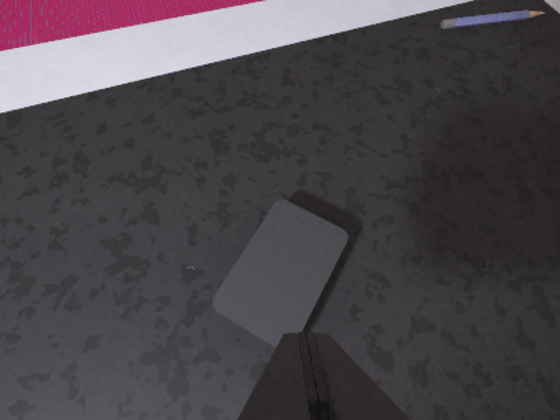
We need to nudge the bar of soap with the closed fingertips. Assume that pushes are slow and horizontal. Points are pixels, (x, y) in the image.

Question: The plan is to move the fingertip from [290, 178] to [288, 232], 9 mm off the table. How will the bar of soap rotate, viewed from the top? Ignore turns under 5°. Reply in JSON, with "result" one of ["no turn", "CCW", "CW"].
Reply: {"result": "no turn"}
